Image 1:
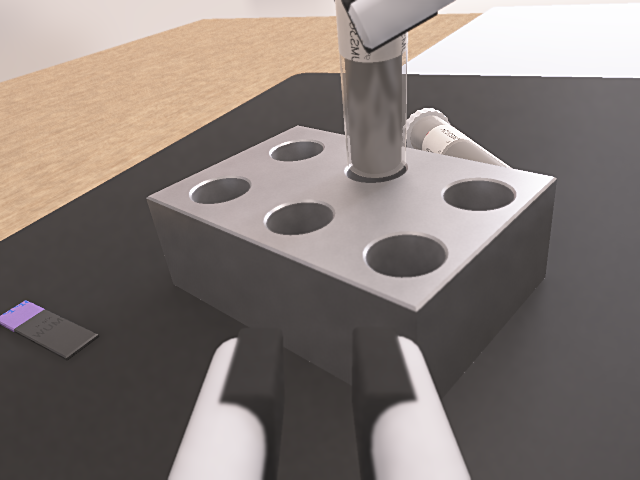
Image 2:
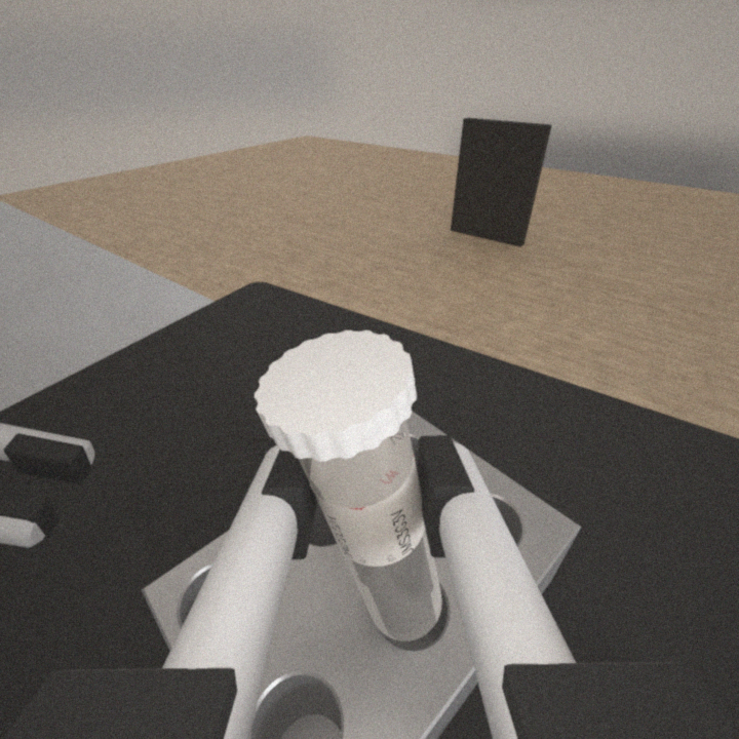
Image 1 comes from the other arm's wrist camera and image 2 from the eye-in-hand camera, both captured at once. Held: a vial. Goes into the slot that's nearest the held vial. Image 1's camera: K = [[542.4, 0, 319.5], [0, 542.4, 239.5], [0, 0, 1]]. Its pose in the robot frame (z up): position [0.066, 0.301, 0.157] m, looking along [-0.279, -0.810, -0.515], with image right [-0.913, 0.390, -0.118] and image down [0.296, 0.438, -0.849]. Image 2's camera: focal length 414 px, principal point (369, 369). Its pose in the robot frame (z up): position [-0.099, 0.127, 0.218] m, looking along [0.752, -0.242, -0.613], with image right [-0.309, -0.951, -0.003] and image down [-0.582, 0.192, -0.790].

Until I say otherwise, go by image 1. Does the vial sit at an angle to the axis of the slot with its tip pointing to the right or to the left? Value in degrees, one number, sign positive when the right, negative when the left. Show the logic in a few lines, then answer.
Tip at (376, 162)
50 mm back along its center line: (373, 57)
If it were straight, that would be at (368, 50)
The difference has a component of 4.1 px to the right
At about 2.49 px/mm, that's 4.1 / 2.49 = 1.6 mm
Its top leans asin(1.6 / 50) = 2° that way, so its tip points to the left
Answer: -2
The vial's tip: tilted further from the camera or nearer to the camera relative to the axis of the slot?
Further
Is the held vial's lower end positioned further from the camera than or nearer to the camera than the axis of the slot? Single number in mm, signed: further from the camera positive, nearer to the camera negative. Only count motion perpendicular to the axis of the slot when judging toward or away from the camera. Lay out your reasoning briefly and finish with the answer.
Image 1: tip at (376, 162), slot at (376, 168)
Image 2: tip at (405, 600), slot at (410, 605)
Let g be the gap along the axis, d the offset away from image 1's camera, and s the offset to the right in image 1
s ≈ 0.4 mm
In image 1 it looks 3.0 mm out along the axis: 0.91 g + 0.41 d = 3.0
In image 2 it looks -2.1 mm across the axis (right is positive): 1.0 d + 0.07 s = -2.1
Solving: g = 4.3 mm, d = -2.1 mm
Answer: -2.1
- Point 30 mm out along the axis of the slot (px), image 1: (371, 106)
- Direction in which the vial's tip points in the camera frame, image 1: [0.09, 0.74, 0.67]
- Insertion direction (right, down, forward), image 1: [0.12, 0.85, 0.52]
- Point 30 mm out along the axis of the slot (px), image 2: (415, 566)
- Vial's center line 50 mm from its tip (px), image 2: (381, 528)
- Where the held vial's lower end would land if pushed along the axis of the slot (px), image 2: (404, 605)
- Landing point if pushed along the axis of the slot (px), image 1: (376, 170)
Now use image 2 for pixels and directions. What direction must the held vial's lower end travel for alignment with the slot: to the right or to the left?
Right
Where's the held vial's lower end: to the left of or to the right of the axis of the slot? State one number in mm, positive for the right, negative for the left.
-2.1
